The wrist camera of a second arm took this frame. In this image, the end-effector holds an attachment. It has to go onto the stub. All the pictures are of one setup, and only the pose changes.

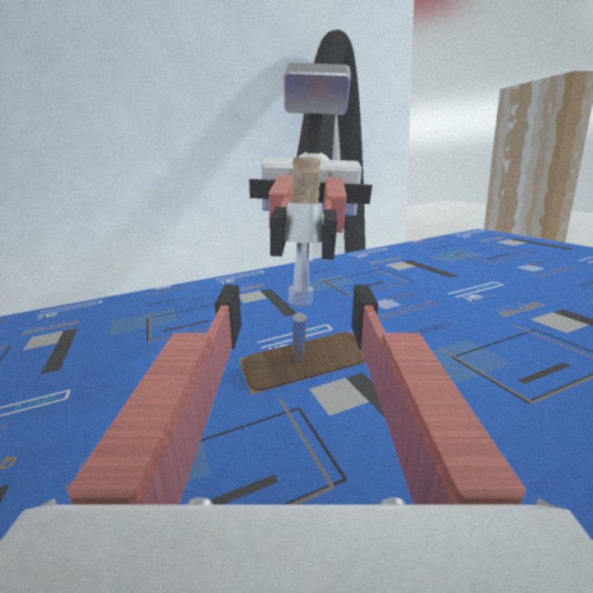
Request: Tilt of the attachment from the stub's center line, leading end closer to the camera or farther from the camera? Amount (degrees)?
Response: 20° closer
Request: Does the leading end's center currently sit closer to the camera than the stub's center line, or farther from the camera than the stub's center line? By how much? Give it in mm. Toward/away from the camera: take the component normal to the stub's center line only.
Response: 1.3 mm farther
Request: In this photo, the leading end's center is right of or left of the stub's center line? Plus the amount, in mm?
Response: 0.0 mm

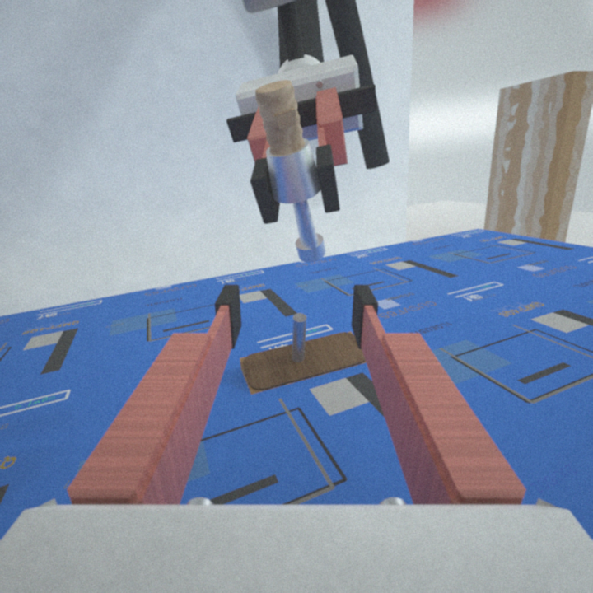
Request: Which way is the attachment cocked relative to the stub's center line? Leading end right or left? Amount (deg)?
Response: 14° right
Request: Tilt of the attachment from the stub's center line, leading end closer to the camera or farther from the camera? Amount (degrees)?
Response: 7° farther
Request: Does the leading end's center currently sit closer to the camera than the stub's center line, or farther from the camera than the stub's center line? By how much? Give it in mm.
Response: 1.4 mm closer
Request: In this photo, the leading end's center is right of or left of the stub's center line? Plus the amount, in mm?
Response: 5.5 mm right

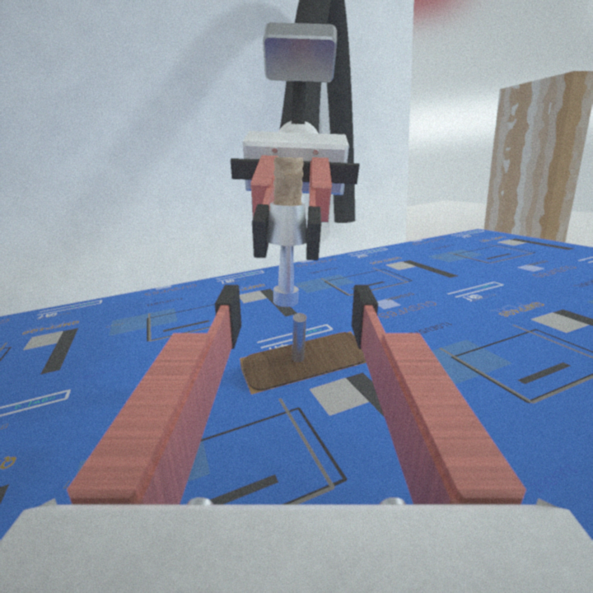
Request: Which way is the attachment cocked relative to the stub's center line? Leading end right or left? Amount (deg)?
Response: 0°
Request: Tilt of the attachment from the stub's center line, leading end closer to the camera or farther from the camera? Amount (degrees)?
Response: 16° closer
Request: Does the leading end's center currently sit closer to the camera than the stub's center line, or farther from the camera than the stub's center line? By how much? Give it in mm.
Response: 0.3 mm farther
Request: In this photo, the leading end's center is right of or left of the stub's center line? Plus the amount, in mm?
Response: 9.5 mm left

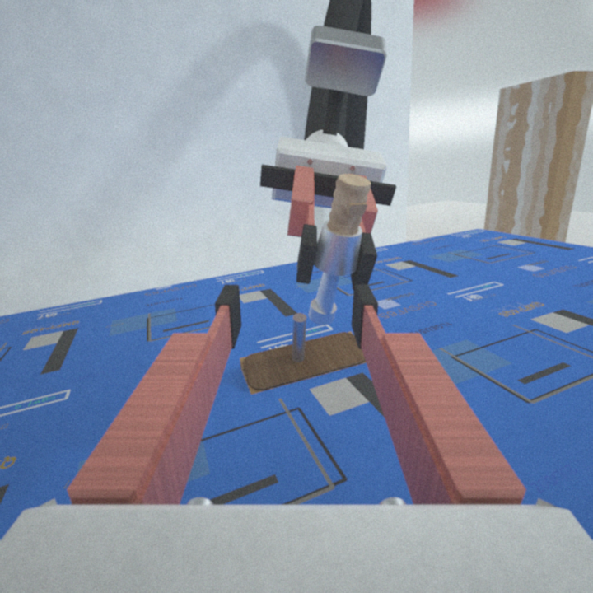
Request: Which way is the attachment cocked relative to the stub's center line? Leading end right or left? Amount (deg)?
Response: 6° left
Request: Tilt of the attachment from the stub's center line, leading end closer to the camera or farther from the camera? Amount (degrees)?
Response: 0°
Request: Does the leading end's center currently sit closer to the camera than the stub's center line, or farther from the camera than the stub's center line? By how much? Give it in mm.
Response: 10.3 mm closer
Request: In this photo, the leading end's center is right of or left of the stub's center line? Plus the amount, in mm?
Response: 13.6 mm right

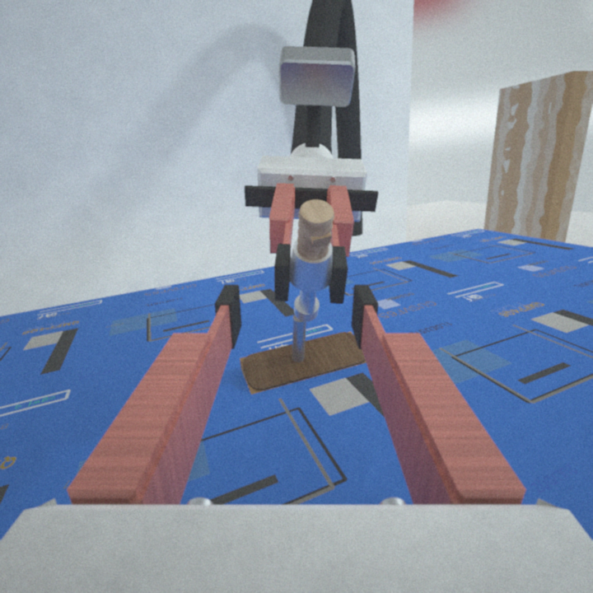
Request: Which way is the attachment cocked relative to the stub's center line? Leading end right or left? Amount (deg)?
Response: 1° left
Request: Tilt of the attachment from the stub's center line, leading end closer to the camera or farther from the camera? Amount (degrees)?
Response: 18° farther
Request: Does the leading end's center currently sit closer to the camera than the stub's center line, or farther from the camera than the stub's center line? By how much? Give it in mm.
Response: 0.6 mm farther
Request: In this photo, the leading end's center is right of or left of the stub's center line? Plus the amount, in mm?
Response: 3.9 mm right

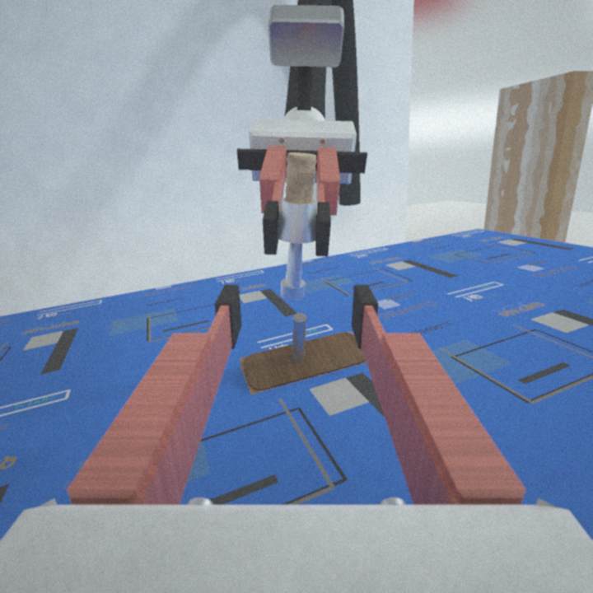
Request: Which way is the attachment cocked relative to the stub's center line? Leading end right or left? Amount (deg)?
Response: 2° left
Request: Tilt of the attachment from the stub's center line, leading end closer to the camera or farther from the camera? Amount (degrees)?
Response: 10° closer
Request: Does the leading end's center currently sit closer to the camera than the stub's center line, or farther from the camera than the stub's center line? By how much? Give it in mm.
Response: 7.6 mm farther
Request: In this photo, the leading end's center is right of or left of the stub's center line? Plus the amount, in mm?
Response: 5.4 mm left
